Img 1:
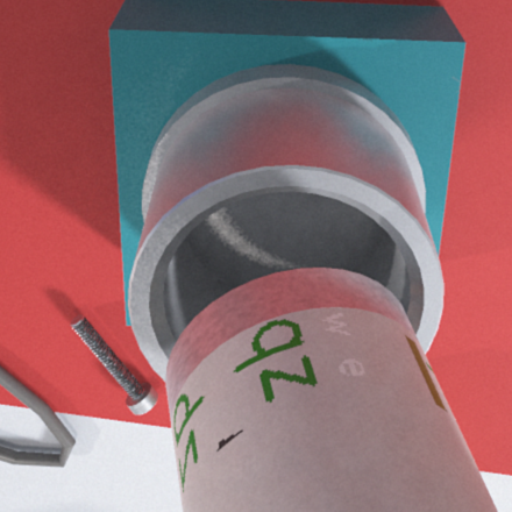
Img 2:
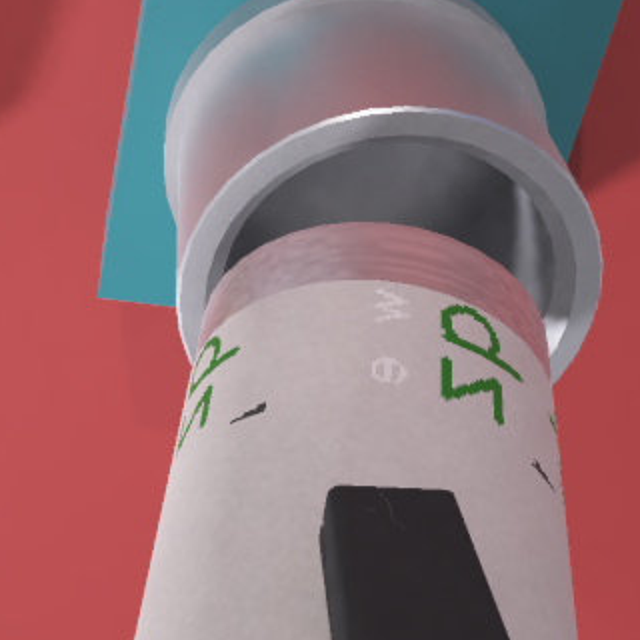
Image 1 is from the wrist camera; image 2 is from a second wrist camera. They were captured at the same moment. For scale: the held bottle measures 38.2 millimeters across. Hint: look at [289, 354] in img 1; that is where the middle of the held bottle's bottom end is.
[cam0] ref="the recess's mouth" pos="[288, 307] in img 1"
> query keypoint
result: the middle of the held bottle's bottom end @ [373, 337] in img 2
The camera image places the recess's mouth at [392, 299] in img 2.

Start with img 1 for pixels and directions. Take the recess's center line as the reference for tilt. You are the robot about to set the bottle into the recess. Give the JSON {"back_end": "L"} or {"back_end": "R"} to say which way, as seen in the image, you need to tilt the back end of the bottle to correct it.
{"back_end": "L"}
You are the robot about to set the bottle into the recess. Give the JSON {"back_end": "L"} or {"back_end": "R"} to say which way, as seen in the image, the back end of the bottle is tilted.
{"back_end": "R"}
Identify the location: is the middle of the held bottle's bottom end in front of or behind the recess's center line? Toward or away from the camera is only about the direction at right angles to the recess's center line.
Behind
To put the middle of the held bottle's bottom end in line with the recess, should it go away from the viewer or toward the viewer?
Toward
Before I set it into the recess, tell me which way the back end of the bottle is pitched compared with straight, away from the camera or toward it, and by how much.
Away from the camera by 8°
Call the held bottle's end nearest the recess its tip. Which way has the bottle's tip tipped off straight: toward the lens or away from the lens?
Toward the lens, by 8°.
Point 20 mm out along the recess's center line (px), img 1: [290, 391]
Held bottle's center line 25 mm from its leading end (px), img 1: [329, 491]
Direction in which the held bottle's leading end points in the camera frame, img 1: [-0.27, -0.55, 0.79]
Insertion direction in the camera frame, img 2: [-0.08, -0.44, 0.89]
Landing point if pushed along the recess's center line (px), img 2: [364, 297]
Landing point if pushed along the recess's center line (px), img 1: [288, 324]
